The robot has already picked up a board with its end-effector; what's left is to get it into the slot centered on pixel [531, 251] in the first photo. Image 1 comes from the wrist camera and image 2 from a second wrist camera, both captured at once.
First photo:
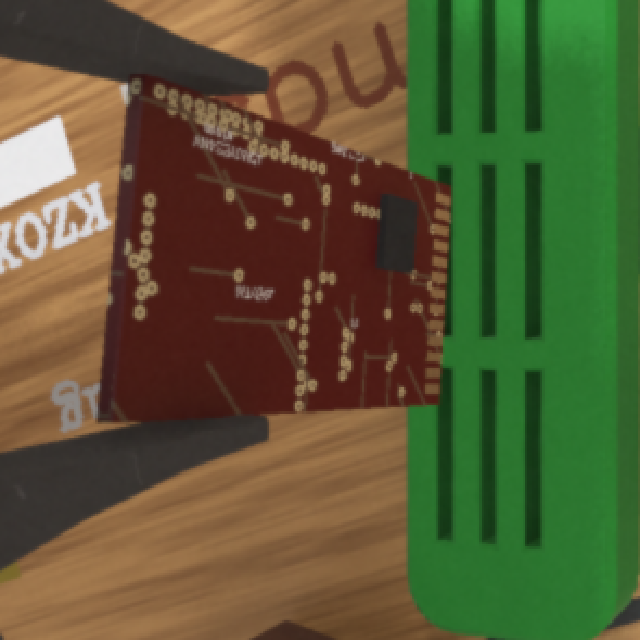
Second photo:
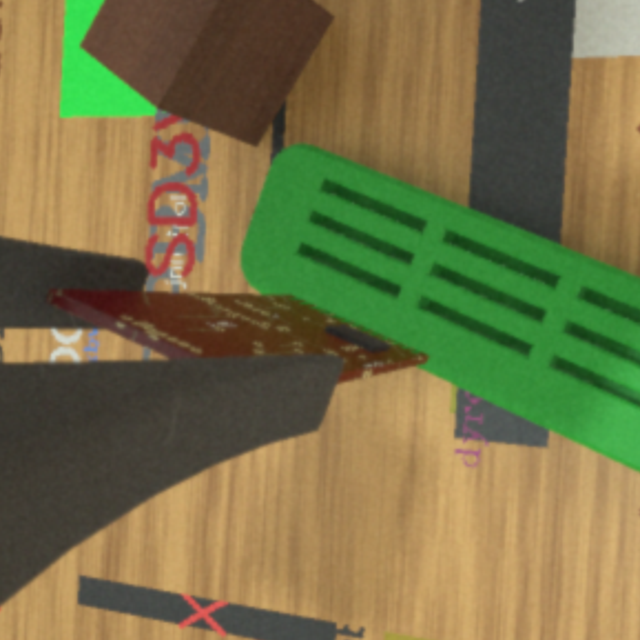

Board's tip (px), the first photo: (440, 294)
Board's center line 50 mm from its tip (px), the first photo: (133, 246)
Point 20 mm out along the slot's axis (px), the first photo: (474, 250)
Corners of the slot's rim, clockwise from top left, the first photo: (523, 162), (539, 162), (539, 339), (523, 339)
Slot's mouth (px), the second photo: (472, 325)
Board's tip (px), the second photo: (358, 328)
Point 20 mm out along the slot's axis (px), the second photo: (434, 323)
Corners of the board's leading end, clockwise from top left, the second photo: (292, 294), (429, 355), (426, 363), (289, 303)
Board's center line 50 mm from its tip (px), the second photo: (161, 343)
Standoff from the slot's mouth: 37.0 mm
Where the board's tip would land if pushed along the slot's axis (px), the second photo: (444, 331)
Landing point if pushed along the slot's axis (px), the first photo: (553, 285)
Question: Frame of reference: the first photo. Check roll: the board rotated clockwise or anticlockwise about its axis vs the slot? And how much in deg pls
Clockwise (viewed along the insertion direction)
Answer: 0°
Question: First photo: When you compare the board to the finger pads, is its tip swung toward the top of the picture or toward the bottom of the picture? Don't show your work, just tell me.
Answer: Down
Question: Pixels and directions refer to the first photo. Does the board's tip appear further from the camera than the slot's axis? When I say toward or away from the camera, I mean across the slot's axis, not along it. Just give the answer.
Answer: No
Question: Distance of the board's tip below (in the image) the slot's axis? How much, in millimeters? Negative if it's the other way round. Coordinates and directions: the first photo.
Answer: 5.8
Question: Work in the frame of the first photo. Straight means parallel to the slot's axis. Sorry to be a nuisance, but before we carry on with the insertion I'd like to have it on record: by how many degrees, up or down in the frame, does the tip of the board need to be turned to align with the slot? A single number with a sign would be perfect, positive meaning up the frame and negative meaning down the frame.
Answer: +7°
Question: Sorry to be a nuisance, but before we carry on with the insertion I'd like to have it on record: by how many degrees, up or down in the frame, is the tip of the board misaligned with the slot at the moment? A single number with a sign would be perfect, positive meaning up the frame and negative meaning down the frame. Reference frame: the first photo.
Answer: -7°
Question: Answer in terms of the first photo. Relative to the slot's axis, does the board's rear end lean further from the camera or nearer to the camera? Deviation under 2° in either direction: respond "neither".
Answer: neither
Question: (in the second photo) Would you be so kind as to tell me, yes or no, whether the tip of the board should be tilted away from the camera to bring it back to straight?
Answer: No
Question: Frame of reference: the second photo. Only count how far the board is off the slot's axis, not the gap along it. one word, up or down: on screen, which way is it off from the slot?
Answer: down
